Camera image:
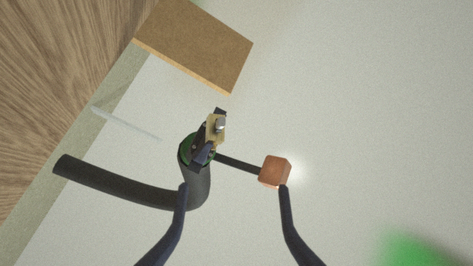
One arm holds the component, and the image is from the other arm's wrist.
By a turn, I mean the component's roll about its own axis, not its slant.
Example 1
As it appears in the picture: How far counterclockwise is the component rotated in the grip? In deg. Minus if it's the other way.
22
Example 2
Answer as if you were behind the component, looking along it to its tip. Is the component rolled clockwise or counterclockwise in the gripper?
clockwise
